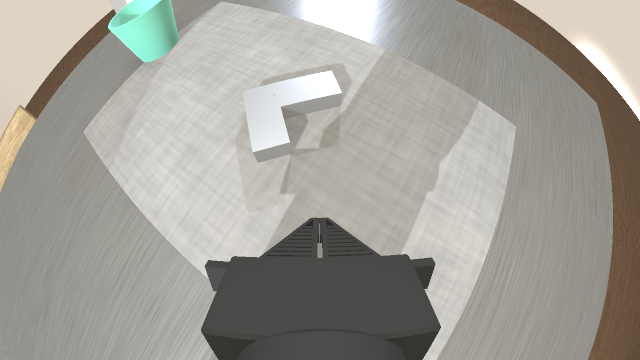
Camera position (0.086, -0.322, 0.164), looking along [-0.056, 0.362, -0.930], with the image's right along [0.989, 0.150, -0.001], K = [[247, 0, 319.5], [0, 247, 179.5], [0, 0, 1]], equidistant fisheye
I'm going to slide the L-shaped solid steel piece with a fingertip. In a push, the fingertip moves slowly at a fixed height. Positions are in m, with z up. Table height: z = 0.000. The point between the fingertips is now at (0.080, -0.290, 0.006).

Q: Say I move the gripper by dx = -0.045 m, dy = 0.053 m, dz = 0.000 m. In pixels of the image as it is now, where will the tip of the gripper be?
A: (270, 142)

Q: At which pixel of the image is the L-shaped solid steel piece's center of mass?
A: (285, 108)

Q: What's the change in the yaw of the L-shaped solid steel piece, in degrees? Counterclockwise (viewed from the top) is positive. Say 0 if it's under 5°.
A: -11
